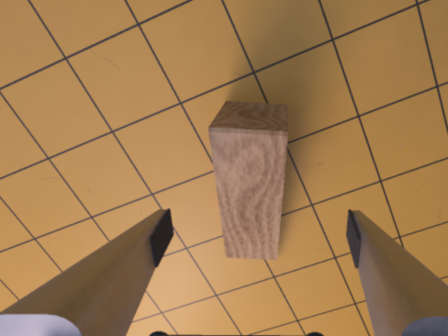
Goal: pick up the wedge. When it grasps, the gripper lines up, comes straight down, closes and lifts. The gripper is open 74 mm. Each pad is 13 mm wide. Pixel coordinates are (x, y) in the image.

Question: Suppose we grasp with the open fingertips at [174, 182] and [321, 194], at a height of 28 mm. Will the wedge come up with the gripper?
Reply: Yes
